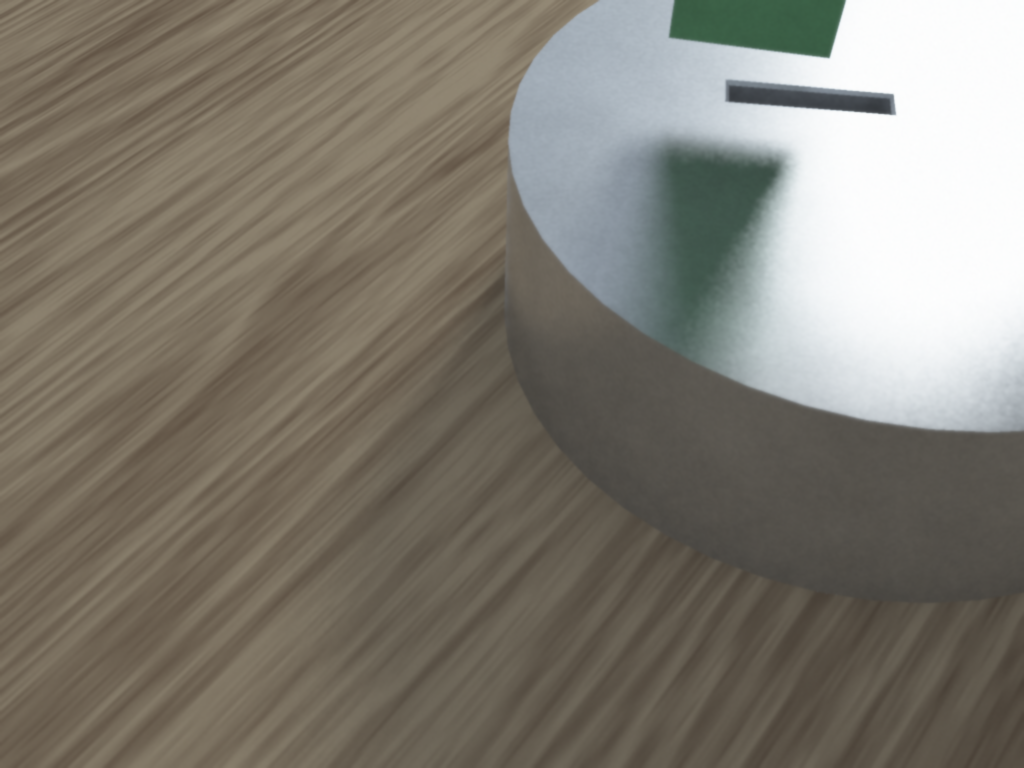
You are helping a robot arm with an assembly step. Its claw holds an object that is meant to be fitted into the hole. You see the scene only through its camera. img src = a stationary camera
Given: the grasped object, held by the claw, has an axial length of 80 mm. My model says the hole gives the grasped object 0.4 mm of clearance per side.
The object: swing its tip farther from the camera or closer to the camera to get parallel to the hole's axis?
Closer
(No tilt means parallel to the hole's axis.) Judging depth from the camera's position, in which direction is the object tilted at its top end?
Toward the camera's position
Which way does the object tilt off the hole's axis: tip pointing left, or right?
Left
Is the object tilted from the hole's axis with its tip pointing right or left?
Left
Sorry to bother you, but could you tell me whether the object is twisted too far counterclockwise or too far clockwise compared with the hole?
Clockwise
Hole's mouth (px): (810, 97)
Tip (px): (749, 39)
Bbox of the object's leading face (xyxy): [668, 20, 830, 59]
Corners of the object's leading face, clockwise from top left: (671, 20), (830, 40), (829, 59), (668, 38)
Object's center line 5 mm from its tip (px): (755, 15)
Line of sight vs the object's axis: 49 degrees
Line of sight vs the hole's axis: 56 degrees
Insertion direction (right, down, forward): [-0.02, 0.70, 0.72]
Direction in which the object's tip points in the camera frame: [-0.03, 0.57, 0.82]
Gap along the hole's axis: 10.4 mm
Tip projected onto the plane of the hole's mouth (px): (741, 93)
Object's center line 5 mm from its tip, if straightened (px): (754, 12)
